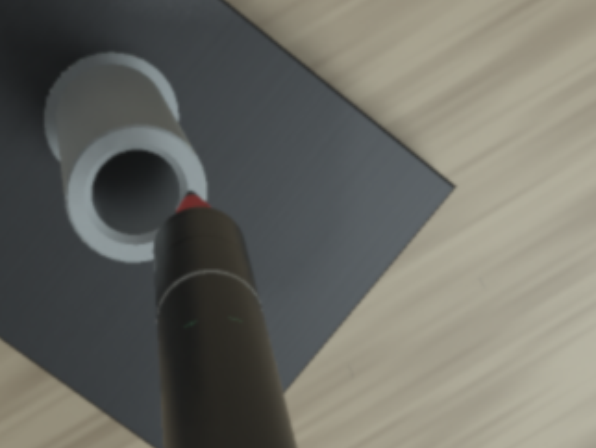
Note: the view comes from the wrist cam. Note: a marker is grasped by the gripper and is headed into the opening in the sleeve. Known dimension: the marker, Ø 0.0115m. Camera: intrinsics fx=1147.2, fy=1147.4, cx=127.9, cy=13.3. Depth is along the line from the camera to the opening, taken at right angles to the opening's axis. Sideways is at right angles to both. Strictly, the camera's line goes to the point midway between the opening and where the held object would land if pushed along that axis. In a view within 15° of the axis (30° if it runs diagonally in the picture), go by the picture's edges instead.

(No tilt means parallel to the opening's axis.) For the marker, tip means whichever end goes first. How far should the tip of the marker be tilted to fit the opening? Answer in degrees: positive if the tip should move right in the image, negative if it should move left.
-6°
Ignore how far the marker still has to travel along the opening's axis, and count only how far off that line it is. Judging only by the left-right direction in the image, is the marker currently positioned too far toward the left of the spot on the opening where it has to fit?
No
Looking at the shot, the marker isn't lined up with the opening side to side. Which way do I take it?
Left
